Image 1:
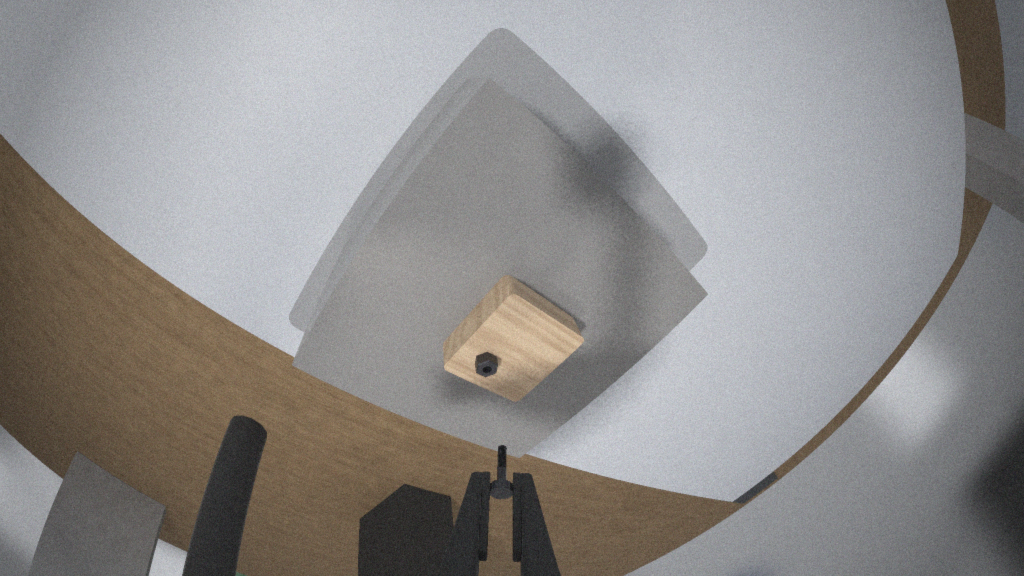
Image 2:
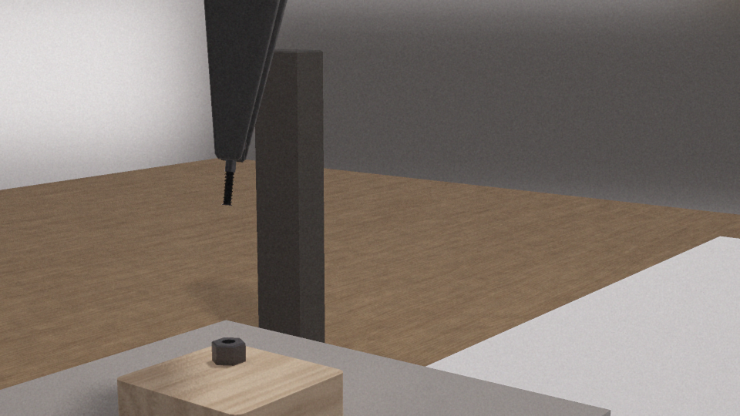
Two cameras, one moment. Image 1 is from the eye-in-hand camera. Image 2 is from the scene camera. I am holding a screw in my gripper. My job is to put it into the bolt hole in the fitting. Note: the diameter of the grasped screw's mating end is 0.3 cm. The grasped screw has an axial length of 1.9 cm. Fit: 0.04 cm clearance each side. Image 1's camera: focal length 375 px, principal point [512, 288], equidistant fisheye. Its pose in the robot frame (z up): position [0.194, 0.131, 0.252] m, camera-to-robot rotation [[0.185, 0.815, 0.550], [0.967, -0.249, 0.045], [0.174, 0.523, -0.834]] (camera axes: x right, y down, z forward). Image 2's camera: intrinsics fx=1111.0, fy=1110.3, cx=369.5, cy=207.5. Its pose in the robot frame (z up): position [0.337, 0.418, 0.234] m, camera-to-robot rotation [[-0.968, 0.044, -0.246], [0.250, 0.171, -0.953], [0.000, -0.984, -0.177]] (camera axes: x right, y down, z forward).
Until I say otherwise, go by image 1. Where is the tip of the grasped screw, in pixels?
[502, 447]
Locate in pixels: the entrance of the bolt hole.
[487, 369]
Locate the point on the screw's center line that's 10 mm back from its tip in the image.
[501, 471]
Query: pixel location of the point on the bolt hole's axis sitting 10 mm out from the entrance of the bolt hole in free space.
[490, 387]
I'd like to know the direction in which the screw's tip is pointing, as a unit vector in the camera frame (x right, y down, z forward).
[0.00, -0.44, 0.90]
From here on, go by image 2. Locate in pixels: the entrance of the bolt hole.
[228, 341]
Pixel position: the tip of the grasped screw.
[227, 205]
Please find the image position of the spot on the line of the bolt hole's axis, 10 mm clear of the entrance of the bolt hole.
[227, 306]
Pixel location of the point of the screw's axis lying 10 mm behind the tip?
[230, 168]
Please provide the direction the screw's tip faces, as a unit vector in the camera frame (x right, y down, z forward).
[-0.09, 1.00, 0.00]
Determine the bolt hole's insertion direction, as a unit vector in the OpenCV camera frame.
[0.00, 0.98, 0.18]
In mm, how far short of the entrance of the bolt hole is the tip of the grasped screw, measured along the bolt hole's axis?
38.6 mm
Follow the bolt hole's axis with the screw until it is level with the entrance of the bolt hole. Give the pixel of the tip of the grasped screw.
[230, 341]
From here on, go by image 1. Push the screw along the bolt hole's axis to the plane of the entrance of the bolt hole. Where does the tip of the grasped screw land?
[487, 368]
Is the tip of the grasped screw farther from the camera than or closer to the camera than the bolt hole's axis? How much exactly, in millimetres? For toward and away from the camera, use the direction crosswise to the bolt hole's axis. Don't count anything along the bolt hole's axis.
0.5 mm closer
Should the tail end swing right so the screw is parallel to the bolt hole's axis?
yes
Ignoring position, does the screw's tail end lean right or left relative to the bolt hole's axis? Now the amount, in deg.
9 deg left
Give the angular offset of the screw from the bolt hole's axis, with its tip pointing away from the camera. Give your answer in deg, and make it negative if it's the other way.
+7
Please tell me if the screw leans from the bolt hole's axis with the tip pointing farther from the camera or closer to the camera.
farther
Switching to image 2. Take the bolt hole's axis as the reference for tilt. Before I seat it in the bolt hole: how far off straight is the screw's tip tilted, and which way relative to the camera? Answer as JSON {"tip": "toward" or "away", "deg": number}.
{"tip": "toward", "deg": 9}
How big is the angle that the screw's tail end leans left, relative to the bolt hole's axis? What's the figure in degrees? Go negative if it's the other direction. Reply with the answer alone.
-7
